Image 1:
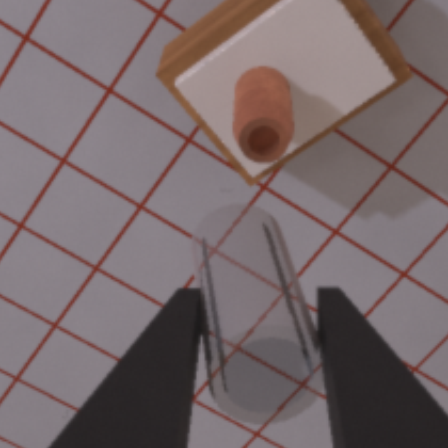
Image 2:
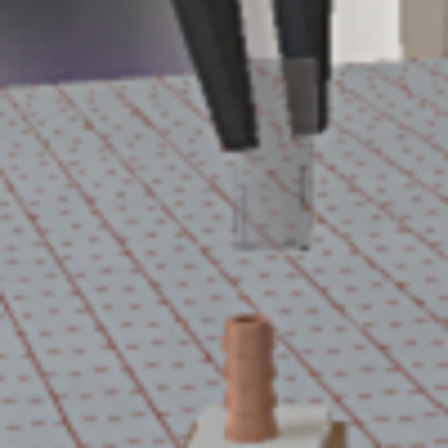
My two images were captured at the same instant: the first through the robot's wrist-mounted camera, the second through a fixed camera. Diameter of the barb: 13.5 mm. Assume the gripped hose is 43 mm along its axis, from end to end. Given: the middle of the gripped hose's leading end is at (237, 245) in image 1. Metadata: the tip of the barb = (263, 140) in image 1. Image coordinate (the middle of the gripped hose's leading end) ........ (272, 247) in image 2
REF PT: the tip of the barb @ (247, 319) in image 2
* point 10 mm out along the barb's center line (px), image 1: (264, 160)
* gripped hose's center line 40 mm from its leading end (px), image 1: (265, 365)
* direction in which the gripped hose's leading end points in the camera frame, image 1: [-0.11, -0.41, 0.91]
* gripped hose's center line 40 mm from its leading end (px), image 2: (275, 71)
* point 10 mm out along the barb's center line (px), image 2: (246, 277)
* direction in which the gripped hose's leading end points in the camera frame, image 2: [-0.01, 0.99, 0.17]
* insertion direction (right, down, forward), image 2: [0.05, 0.96, 0.29]
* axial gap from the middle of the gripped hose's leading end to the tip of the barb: 19.9 mm
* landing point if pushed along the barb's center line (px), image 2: (274, 332)
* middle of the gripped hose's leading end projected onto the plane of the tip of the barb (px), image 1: (238, 198)
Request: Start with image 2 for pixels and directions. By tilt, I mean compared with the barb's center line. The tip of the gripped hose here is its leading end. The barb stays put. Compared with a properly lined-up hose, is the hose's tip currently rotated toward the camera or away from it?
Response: The tip is rotated 7° toward the camera.
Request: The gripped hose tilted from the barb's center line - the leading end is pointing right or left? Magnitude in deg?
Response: left, 3 degrees
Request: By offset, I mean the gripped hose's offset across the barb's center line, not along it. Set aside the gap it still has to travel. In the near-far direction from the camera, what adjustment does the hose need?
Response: Move it farther from the camera.
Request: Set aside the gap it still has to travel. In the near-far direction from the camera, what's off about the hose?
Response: It's too near the camera.
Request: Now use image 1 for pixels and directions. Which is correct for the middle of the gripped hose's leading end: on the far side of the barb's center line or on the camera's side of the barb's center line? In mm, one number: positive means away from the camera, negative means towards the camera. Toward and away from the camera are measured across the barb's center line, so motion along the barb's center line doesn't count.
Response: 13.6
